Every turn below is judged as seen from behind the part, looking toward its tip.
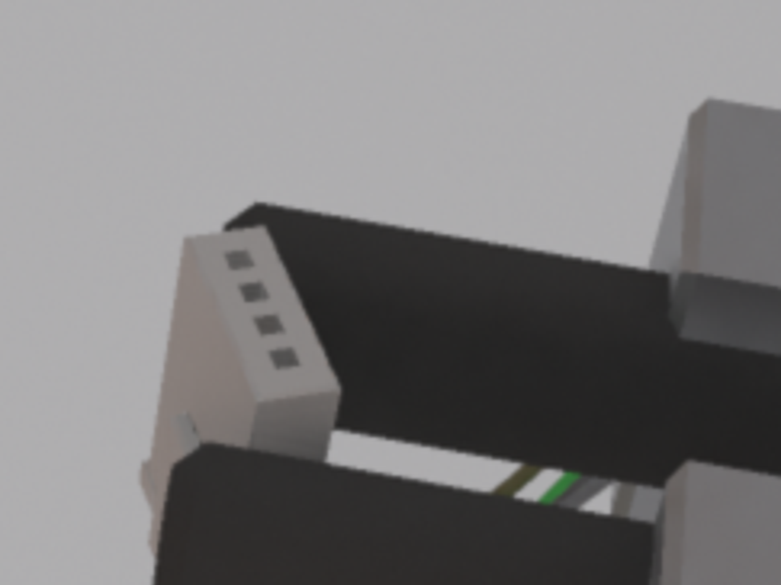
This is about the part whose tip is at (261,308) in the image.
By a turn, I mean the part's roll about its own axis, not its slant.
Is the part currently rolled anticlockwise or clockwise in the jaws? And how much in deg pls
clockwise, 26 deg
